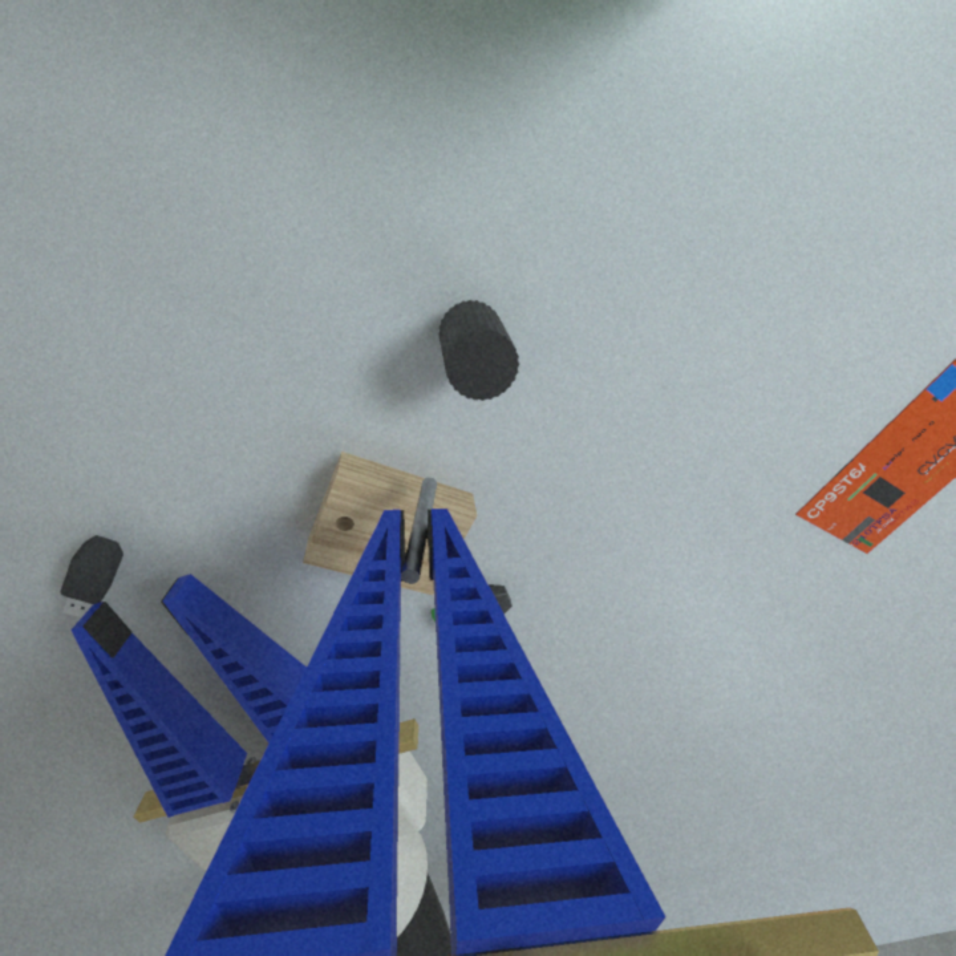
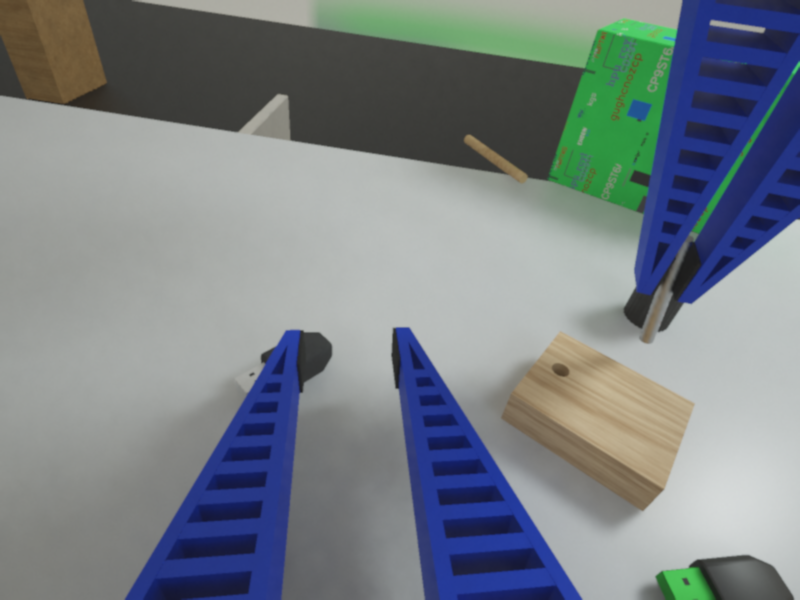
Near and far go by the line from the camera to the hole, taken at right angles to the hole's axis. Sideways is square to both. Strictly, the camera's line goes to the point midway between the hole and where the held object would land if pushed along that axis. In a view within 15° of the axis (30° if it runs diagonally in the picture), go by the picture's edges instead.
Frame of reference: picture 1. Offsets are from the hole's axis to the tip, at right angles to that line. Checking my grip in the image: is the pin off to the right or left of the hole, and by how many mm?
Right, 28.8 mm
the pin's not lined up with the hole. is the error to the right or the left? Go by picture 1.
to the right
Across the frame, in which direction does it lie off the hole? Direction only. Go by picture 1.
right
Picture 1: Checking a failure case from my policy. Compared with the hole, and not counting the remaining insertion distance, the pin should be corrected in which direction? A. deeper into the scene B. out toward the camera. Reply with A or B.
A
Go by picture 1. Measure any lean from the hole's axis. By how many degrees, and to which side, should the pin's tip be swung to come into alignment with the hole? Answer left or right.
9 degrees, left
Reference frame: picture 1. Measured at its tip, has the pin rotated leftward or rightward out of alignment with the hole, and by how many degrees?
Rightward, 9°
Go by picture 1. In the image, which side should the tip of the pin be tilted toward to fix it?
Left
